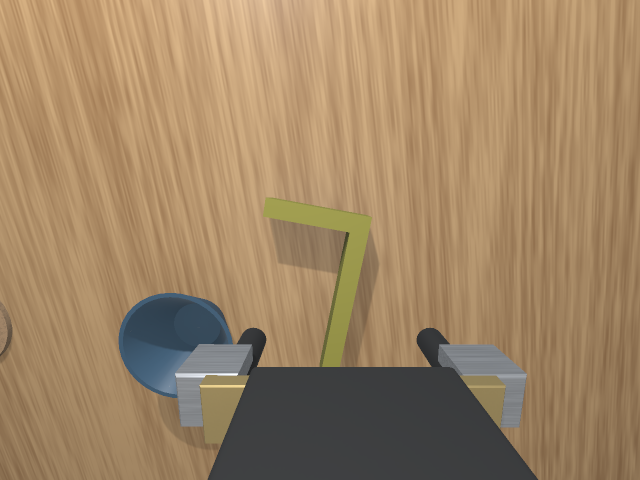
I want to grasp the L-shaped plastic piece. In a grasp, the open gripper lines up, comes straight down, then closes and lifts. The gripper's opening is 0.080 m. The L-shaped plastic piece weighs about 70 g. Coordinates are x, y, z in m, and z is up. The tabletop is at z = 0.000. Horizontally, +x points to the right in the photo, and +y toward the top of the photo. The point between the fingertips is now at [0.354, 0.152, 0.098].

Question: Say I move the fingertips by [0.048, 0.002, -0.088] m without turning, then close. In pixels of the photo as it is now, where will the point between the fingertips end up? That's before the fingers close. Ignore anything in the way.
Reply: [388, 281]

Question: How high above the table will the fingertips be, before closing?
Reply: 0.010 m

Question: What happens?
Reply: A finger hits the L-shaped plastic piece on the way in.
